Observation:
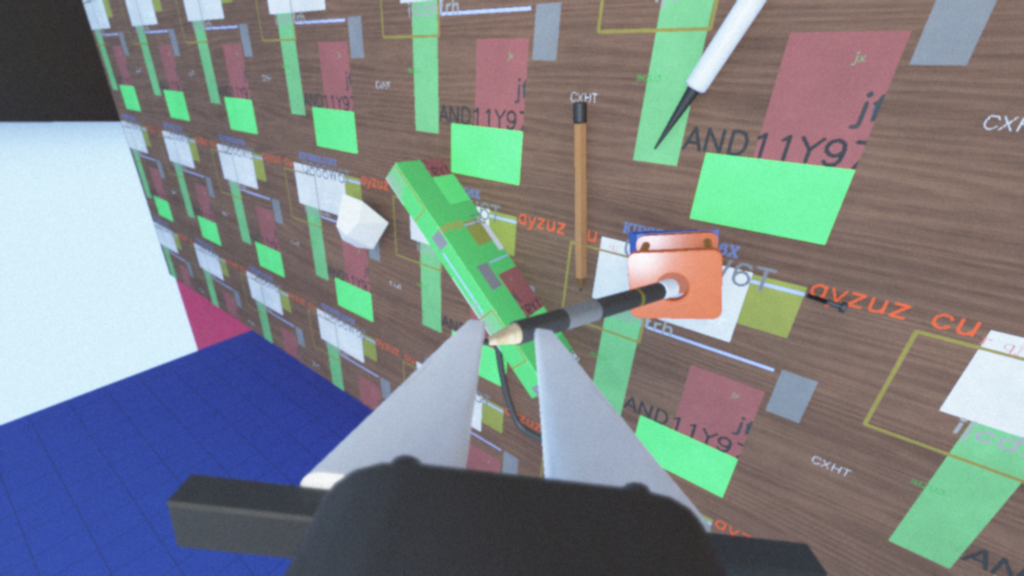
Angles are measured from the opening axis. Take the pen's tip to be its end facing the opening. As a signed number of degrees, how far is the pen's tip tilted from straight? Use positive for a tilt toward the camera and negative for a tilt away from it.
-3°
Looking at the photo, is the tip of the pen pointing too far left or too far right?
It's pointing too far right.
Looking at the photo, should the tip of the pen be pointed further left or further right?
It should be pointed further left.
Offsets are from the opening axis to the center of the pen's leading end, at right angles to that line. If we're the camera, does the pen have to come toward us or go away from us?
away from us
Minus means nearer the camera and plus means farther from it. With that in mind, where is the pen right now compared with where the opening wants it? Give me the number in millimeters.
-6 mm
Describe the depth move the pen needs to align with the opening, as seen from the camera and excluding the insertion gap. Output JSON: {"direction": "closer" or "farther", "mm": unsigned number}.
{"direction": "farther", "mm": 6}
